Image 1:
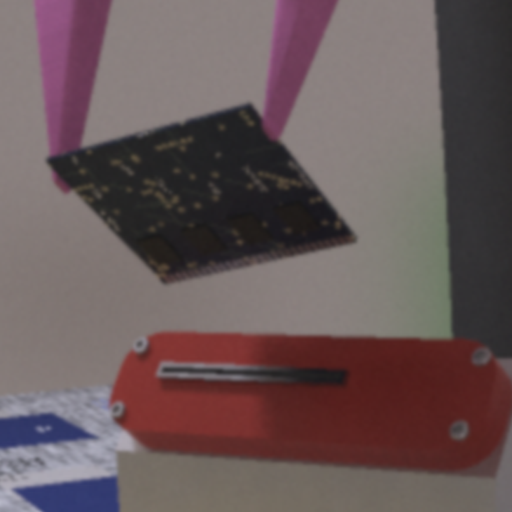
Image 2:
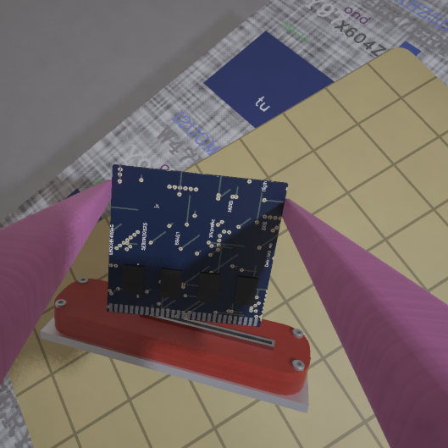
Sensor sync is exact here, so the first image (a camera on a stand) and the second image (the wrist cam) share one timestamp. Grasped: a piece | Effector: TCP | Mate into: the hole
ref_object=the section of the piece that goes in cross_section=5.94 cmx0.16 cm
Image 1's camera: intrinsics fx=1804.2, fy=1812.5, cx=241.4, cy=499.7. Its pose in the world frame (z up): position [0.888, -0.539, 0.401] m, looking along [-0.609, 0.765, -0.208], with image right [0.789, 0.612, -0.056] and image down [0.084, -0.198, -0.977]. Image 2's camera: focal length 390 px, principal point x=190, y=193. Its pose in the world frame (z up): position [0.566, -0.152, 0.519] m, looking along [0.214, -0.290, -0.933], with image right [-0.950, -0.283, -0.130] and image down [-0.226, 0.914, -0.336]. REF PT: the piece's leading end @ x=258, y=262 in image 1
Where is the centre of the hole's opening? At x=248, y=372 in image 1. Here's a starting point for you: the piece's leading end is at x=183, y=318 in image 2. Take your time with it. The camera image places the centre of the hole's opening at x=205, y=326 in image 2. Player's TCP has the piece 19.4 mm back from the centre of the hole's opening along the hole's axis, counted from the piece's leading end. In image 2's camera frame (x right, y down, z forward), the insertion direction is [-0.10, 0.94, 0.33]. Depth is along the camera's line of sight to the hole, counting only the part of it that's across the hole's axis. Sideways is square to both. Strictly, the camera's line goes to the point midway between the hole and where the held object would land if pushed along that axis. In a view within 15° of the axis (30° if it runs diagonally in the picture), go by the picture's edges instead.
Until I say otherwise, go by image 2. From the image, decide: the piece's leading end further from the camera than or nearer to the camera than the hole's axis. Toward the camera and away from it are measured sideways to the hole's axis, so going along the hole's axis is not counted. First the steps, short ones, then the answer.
Image 2: leading end at x=183, y=318, hole at x=205, y=326
Image 1: leading end at x=258, y=262, hole at x=248, y=372
Let g be the gap along the axis, d the offset away from image 2's camera, and s the offset to the right in image 2
s ≈ -9.7 mm
In image 2 it looks 1.6 mm out along the axis: 0.79 g + 0.61 d + 0.02 s = 1.6
In image 1 it looks 19.1 mm out along the axis: 0.69 g - 0.5 d + 0.53 s = 19.1
Solving: g = 19.2 mm, d = -22.0 mm
Answer: Nearer
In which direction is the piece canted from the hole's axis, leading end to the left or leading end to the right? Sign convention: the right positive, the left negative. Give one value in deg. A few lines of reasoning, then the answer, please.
Leading end at x=183, y=318
50 mm back along its center line: x=197, y=198
If it were straight, that would be at x=197, y=198
The difference has a component of 0.0 px to the right
At about 2.89 px/mm, that's 0.0 / 2.89 = 0.0 mm
Its rear end leans asin(0.0 / 50) = 0° that way
Answer: 0
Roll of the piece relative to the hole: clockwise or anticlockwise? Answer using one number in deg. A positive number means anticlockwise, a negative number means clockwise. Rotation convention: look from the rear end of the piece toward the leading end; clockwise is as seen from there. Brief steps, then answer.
Across its leading end, its midline runs from x=109, y=310 to x=257, y=325
Matched to the hole, that would run from x=114, y=301 to x=257, y=336
So it's rolled about 13° anticlockwise
Answer: +13
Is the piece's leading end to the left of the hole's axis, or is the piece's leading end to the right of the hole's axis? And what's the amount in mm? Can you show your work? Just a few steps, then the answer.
Leading end at x=183, y=318, hole at x=205, y=326
Gap along the axis ≈ 19.4 mm
Pushed straight in, it lands at x=178, y=358
Its miss has a component of 22.5 px to the left
Scale that way ≈ 2.33 px/mm
Offset = 22.5 / 2.33 = 9.7 mm
Answer: Left, 9.7 mm
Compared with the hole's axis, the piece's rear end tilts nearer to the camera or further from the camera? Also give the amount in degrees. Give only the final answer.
0°
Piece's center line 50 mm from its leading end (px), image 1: x=162, y=153
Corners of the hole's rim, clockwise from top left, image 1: x=164, y=366, x=339, y=373, x=337, y=379, x=162, y=372
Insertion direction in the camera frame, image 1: [0.48, 0.44, 0.76]
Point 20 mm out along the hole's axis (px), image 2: x=211, y=288
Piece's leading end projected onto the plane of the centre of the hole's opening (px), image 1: x=292, y=299
